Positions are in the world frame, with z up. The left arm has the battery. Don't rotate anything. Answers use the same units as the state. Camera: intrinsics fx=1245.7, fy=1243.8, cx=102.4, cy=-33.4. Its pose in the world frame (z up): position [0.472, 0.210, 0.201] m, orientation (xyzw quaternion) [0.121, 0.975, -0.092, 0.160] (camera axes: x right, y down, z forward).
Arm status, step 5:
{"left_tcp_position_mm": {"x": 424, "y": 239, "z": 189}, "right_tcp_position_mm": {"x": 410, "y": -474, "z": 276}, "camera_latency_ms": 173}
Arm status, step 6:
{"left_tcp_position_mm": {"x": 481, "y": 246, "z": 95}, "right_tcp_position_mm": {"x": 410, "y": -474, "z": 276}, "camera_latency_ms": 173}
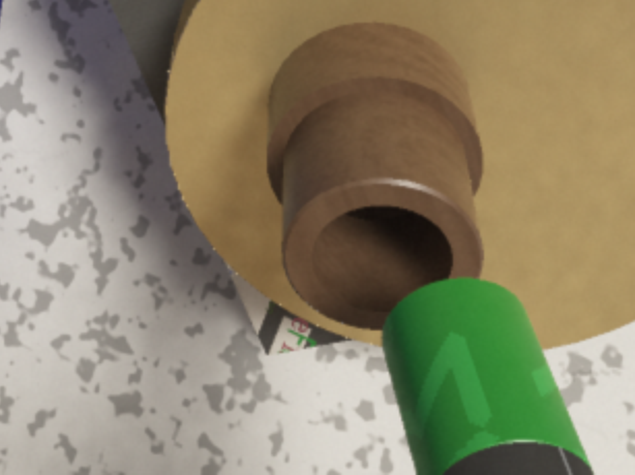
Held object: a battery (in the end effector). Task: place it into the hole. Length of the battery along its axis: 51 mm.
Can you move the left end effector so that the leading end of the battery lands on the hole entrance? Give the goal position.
{"x": 487, "y": 239, "z": 85}
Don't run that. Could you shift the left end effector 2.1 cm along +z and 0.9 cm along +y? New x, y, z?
{"x": 481, "y": 255, "z": 116}
